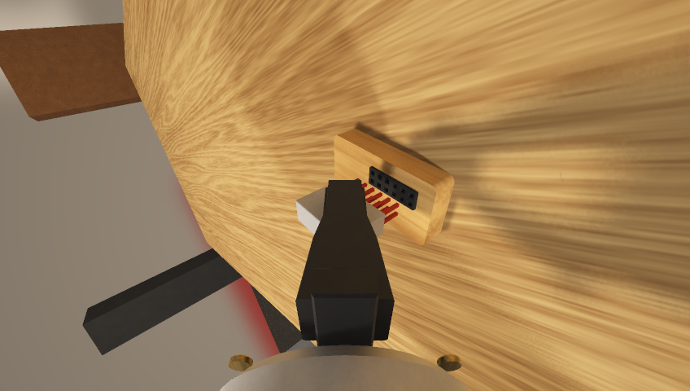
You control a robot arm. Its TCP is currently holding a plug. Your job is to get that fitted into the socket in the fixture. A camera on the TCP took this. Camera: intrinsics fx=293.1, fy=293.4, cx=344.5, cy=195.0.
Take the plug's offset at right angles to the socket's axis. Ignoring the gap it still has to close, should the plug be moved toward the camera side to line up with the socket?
No

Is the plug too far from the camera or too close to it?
Too close to the camera, by 2.2 mm.

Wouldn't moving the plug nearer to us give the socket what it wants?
No
